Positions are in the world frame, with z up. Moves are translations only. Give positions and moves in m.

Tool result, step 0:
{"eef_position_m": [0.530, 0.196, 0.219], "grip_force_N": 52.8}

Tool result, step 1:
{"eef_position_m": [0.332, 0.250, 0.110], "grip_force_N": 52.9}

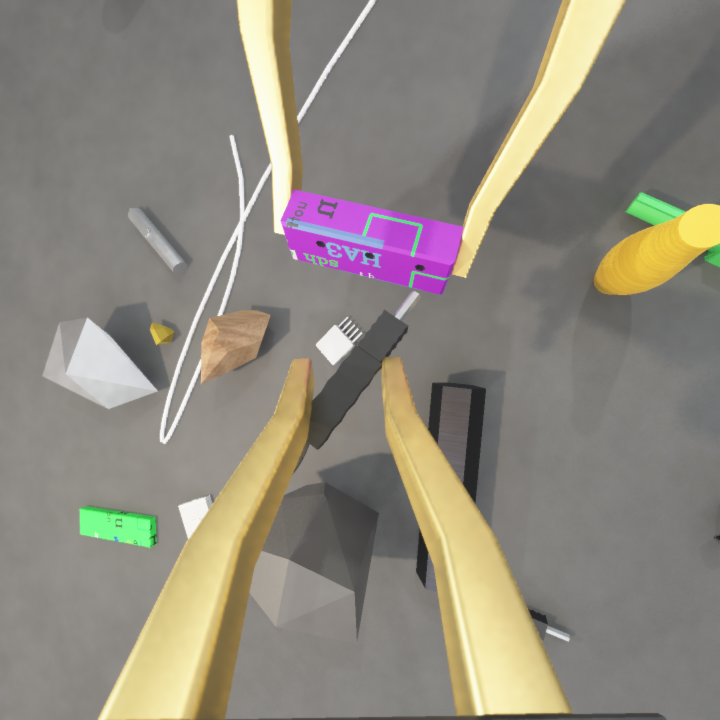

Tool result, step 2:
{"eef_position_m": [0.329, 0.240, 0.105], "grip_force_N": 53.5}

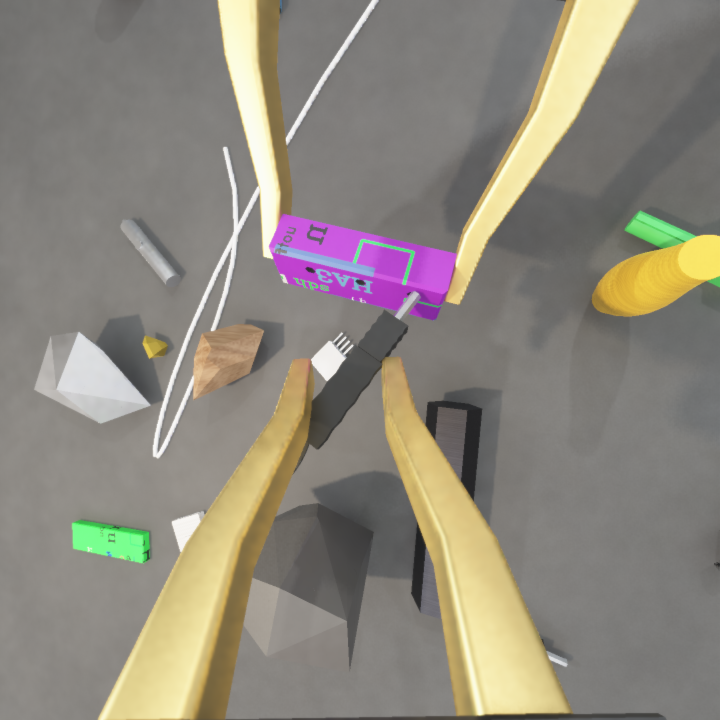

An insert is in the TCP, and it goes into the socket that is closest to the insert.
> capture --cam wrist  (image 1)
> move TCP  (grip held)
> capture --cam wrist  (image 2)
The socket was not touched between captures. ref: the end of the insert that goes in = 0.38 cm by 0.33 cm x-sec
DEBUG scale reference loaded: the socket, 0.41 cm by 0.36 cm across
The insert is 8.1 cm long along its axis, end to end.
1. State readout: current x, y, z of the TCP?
[0.329, 0.240, 0.105]
